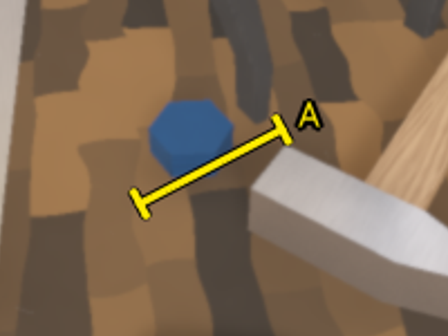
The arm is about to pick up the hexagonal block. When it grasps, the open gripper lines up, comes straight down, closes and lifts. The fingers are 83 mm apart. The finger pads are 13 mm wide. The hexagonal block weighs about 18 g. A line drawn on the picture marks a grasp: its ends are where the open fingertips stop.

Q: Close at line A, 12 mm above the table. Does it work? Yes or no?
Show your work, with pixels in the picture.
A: Open fingertips: [139, 203] and [281, 129]
Way in: clear.
The fingers overlap it by 5 mm from their tips.
They only catch its edge, so the first finger pushes it aside.
Answer: No
